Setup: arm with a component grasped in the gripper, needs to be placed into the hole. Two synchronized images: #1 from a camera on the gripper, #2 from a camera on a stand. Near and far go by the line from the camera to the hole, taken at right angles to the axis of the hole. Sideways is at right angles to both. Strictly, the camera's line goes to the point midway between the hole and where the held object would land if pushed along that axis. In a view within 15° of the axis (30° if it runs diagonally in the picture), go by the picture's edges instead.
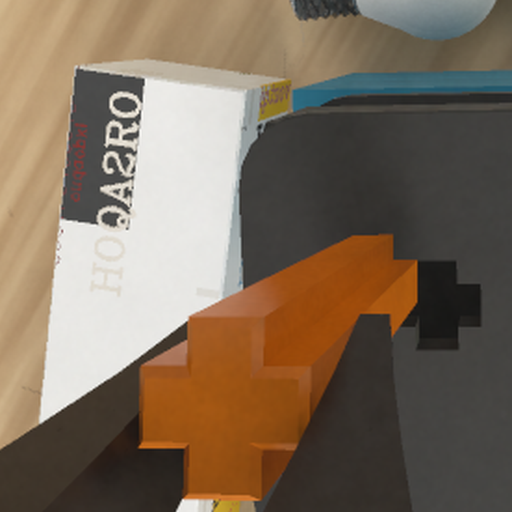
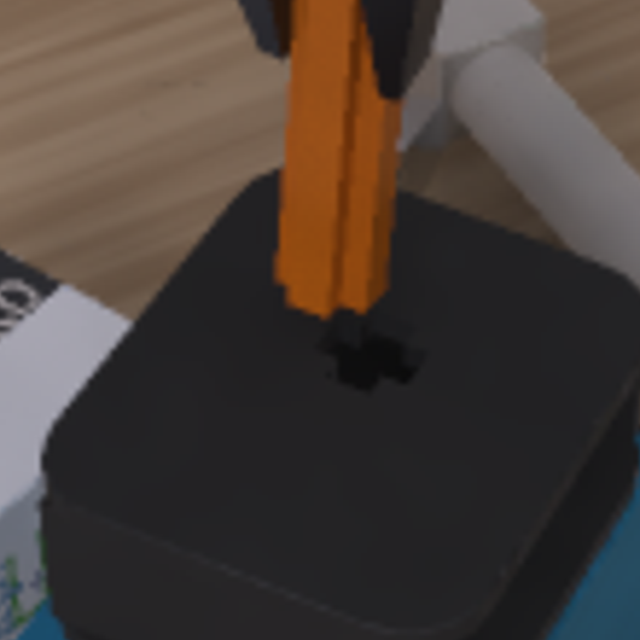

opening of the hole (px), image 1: (436, 305)
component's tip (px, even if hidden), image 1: (374, 279)
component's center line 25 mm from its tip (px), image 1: (334, 313)
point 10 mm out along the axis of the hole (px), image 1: (428, 330)
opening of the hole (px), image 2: (371, 351)
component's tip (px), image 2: (330, 289)
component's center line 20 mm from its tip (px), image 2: (339, 175)
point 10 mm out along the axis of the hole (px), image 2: (372, 302)
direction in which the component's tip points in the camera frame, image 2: [-0.14, 0.76, 0.64]
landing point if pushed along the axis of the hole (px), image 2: (330, 304)
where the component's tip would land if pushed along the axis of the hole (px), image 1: (378, 273)
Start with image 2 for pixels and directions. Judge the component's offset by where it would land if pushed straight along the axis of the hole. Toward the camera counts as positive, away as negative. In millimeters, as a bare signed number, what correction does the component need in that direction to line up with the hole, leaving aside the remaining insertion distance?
9
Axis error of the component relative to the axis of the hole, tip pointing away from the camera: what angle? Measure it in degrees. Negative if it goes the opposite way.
-8.7
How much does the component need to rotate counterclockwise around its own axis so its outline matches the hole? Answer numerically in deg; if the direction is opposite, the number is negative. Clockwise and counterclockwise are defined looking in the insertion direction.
0.0
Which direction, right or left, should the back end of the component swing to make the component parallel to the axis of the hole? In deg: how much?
3.9° left
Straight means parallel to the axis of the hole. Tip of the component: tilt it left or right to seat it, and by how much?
Right by 3.9°
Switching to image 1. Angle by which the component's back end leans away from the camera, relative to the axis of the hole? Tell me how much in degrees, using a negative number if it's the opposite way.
-8.4
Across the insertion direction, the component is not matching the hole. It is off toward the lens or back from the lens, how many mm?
Toward the lens, 1 mm.
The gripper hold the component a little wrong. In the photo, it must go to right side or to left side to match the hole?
Right side
